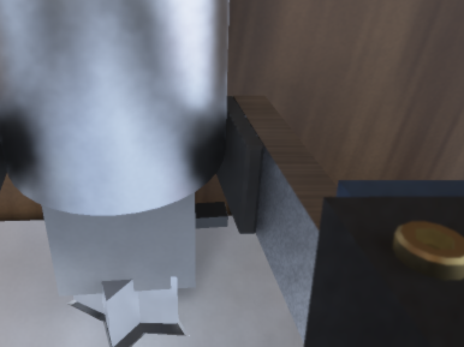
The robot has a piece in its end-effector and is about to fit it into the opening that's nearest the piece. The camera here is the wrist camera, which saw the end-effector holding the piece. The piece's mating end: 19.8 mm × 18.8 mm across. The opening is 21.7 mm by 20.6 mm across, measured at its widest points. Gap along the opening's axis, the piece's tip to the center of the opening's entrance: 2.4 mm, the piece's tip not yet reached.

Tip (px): (129, 298)
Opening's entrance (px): (131, 301)
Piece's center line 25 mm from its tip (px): (120, 196)
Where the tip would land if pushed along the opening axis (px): (129, 305)
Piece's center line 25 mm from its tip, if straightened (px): (134, 203)

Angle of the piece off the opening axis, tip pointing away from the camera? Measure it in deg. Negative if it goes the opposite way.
-3

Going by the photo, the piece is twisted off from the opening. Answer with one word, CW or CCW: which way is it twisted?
CW

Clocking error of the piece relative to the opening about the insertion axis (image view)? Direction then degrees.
CW 2 deg

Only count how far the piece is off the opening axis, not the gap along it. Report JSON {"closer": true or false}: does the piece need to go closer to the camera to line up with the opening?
{"closer": false}

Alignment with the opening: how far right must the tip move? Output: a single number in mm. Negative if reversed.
0.4
